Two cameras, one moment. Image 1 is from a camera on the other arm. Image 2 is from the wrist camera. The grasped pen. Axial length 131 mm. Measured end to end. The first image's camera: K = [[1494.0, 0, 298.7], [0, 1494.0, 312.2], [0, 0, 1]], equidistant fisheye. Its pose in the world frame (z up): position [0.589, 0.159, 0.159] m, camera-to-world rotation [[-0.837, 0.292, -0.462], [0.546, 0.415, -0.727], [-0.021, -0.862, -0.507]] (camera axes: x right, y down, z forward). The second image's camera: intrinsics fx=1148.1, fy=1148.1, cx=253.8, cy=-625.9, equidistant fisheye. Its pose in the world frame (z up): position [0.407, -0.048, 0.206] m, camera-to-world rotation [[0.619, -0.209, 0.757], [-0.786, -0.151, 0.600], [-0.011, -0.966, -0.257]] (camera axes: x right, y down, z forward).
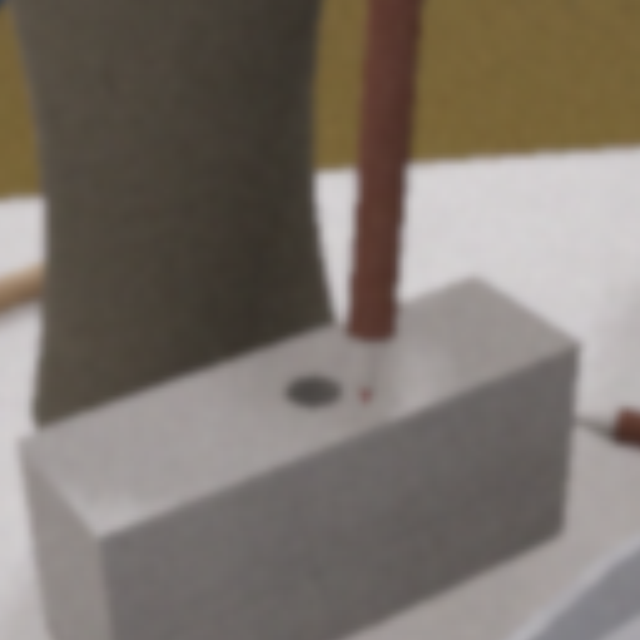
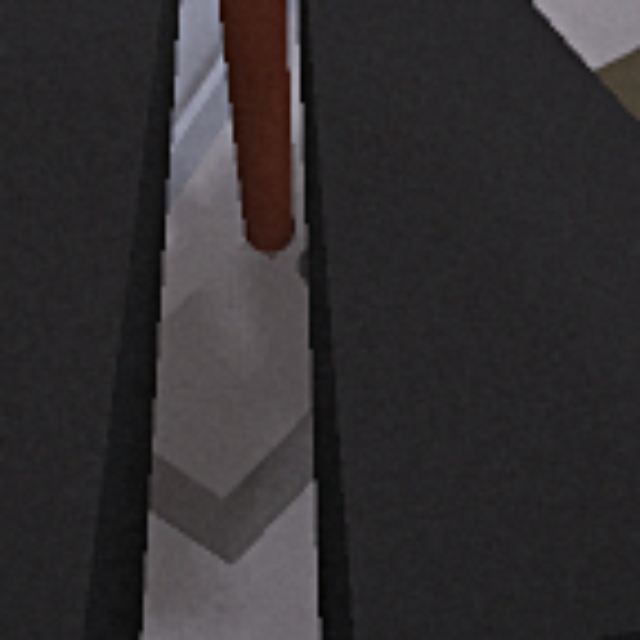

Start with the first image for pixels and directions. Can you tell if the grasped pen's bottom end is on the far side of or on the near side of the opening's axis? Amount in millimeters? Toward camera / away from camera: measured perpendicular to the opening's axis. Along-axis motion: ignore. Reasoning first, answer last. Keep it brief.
The first image: leading end at (364, 404), opening at (313, 391)
The second image: leading end at (271, 258), opening at (324, 264)
Let g be the gap along the axis, d the offset away from the first image's camera, and s the offset to the right in the first image
s ≈ 7.4 mm
In the first image it looks -1.9 mm out along the axis: 0.83 g + 0.55 d - 0.01 s = -1.9
In the second image it looks 0.6 mm out along the axis: 0.51 g - 0.79 d - 0.33 s = 0.6
Solving: g = 0.2 mm, d = -3.7 mm
Answer: Near side, 3.7 mm
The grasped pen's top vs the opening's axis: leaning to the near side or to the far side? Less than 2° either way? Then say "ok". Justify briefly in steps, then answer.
Leading end at (364, 404)
50 mm back along its center line: (390, 64)
If it were straight, that would be at (365, 79)
The difference has a component of 19.3 px to the far side
At about 2.78 px/mm, that's 19.3 / 2.78 = 6.9 mm
Its top leans asin(6.9 / 50) = 8° that way, so its leading end points to the near side
Answer: Far side
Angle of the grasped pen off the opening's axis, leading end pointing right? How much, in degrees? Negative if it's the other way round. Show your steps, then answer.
Leading end at (364, 404)
50 mm back along its center line: (390, 64)
If it were straight, that would be at (365, 79)
The difference has a component of 27.3 px right
At about 7.68 px/mm, that's 27.3 / 7.68 = 3.6 mm
Its top leans asin(3.6 / 50) = 4° that way, so its leading end points left
Answer: -4
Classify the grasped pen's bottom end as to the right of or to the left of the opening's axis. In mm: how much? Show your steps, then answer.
Leading end at (364, 404), opening at (313, 391)
Gap along the axis ≈ 0.2 mm
Pushed straight in, it lands at (364, 405)
Its miss has a component of 50.8 px right
Scale that way ≈ 6.89 px/mm
Offset = 50.8 / 6.89 = 7.4 mm
Answer: Right, 7.4 mm
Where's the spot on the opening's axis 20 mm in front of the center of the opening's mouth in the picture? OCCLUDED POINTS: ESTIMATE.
(311, 271)
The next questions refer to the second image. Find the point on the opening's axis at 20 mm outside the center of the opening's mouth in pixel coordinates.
(328, 198)
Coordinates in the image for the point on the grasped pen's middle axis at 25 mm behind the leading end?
(266, 195)
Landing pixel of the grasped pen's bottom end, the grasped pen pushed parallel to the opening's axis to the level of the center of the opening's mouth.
(271, 259)
